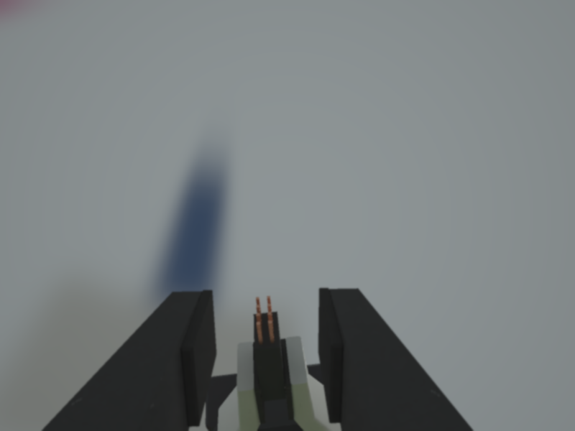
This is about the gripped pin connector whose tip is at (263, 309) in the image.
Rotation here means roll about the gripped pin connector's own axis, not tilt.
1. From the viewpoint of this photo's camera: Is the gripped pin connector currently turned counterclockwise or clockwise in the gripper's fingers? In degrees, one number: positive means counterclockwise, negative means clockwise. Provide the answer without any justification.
-1
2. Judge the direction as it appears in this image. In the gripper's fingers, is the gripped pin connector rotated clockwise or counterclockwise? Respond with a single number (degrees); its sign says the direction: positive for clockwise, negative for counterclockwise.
+1
